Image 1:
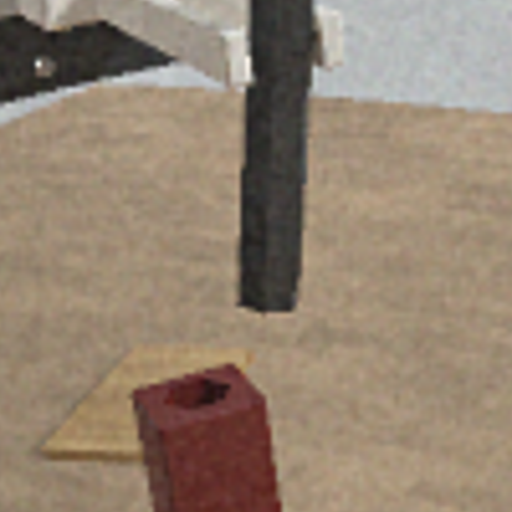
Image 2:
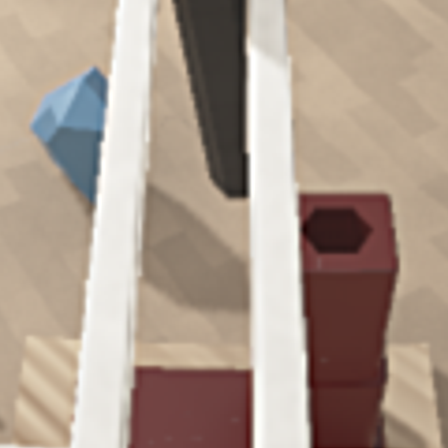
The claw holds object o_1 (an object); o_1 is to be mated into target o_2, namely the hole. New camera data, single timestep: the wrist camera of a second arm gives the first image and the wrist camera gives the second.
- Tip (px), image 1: [268, 303]
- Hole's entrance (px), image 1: [196, 394]
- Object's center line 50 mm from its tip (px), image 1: [281, 22]
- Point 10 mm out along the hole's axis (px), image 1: [188, 343]
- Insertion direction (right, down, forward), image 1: [0.13, 0.82, 0.56]
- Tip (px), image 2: [246, 177]
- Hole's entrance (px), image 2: [336, 230]
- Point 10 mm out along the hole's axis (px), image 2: [341, 190]
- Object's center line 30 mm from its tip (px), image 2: [219, 35]
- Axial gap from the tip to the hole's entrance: 13.3 mm
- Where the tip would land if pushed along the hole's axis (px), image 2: [243, 231]
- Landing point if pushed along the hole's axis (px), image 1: [277, 370]
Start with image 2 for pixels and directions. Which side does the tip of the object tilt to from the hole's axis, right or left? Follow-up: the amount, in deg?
Right, 10°
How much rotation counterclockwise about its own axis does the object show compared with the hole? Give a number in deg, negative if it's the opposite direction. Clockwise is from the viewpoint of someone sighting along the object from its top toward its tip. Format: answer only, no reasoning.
0
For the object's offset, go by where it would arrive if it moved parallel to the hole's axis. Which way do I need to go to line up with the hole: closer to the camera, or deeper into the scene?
Deeper into the scene.
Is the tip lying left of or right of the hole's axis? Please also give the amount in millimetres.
Left, 15.4 mm
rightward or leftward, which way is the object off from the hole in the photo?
leftward
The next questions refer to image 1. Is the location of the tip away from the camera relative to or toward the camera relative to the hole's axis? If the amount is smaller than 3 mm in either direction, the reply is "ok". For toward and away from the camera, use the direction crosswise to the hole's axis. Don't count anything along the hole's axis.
Away
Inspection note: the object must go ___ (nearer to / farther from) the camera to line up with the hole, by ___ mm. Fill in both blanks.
Nearer to, 4.6 mm
